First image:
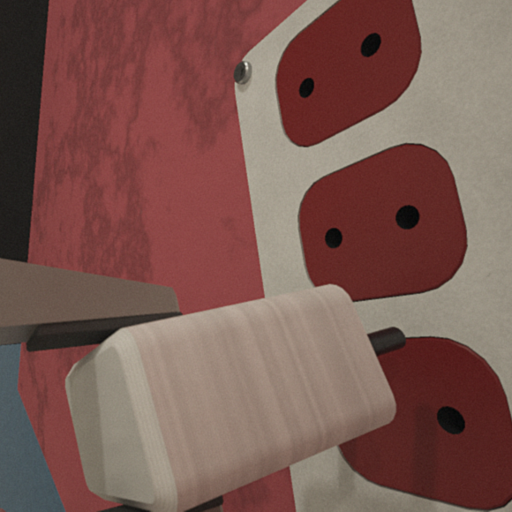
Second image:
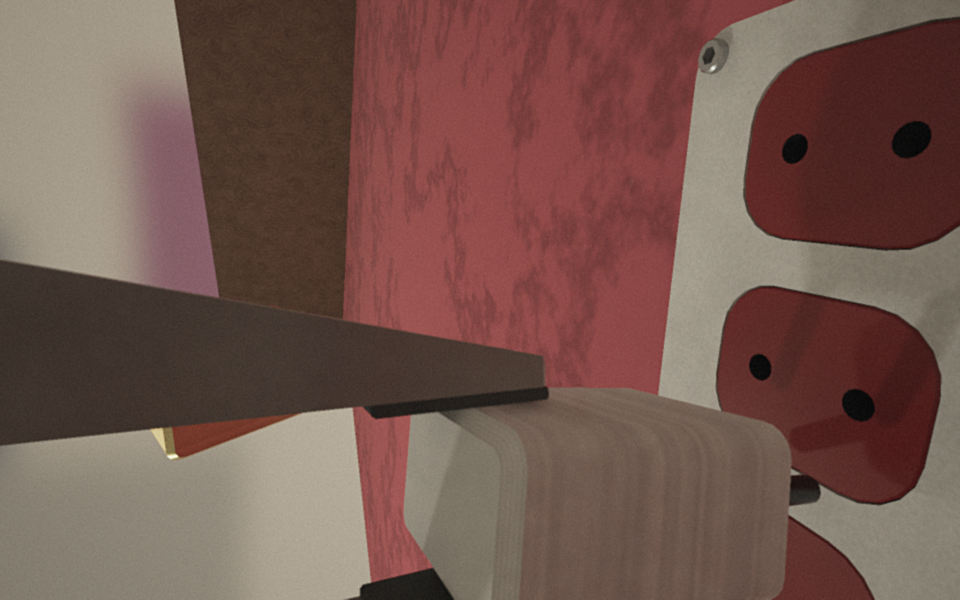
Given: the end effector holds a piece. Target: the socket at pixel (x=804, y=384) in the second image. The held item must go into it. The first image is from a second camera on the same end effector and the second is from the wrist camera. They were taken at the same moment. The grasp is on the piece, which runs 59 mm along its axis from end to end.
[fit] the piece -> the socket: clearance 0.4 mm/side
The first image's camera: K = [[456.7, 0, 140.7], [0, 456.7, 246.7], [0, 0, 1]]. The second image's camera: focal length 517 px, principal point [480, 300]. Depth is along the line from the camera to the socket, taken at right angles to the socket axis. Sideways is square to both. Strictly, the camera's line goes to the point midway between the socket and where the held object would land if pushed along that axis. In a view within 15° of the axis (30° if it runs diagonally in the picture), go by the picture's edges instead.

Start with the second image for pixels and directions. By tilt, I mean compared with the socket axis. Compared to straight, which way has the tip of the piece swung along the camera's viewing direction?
Away from the camera

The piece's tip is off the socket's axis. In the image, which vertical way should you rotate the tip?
Up

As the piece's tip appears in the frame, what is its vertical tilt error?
Tip tilted down

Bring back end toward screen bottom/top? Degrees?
Toward screen bottom, 3.8°

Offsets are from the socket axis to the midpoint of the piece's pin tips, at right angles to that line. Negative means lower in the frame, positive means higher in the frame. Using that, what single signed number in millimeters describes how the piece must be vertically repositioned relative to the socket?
+13 mm

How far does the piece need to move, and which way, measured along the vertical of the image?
13 mm toward the top

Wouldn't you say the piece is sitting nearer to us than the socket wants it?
No

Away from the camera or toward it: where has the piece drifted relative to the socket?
Away from it

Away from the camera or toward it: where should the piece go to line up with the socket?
Toward it

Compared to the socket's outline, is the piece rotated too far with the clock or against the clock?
against

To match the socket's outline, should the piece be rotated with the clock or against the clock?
with

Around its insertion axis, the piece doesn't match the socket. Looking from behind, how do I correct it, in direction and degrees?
Clockwise by 11.2°
